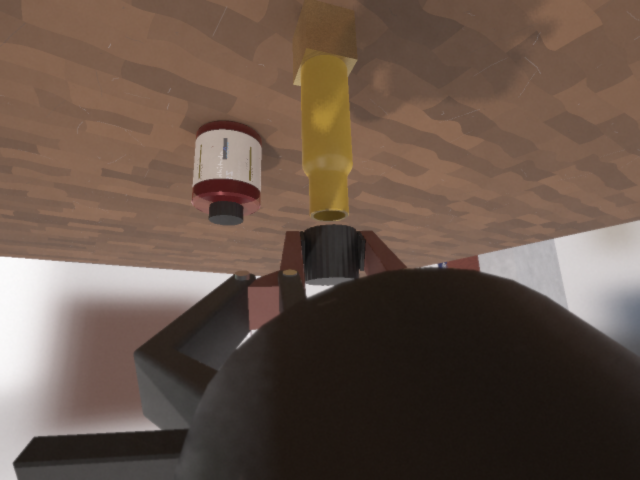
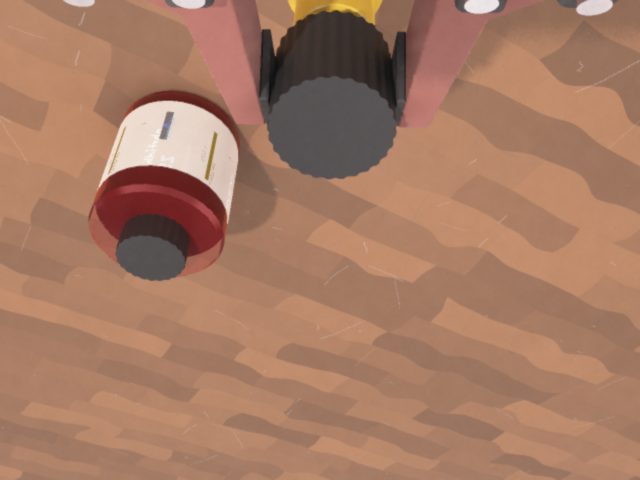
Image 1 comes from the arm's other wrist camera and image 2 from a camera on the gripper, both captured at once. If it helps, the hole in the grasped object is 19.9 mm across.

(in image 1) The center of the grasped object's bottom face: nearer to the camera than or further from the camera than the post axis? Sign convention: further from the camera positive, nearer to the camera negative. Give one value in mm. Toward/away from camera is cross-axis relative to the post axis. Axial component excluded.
0.0

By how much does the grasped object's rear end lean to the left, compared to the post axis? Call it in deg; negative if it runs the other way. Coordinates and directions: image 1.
0

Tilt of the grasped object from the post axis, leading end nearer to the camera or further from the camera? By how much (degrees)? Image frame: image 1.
0 deg

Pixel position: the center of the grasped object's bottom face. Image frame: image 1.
[329, 232]

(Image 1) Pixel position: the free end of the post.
[329, 215]

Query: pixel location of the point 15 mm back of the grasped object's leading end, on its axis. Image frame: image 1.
[331, 262]

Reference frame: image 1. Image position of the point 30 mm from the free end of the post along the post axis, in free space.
[331, 276]

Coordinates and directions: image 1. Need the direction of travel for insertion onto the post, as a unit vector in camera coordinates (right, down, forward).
[-0.03, -0.97, 0.26]

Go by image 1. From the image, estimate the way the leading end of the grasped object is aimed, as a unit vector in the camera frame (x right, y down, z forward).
[-0.03, -0.97, 0.26]

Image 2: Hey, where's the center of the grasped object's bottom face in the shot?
[333, 63]

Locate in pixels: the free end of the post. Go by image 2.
[333, 43]

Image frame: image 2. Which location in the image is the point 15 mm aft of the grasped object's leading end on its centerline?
[332, 103]

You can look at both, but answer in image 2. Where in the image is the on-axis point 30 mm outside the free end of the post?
[332, 123]

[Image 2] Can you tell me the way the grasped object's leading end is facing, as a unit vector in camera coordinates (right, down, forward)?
[0.03, -0.74, 0.68]

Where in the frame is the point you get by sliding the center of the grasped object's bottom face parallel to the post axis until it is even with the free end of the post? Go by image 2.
[333, 43]

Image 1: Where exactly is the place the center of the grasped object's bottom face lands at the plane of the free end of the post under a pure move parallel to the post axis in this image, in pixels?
[329, 215]

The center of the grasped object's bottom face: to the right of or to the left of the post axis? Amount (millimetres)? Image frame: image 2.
0.0 mm
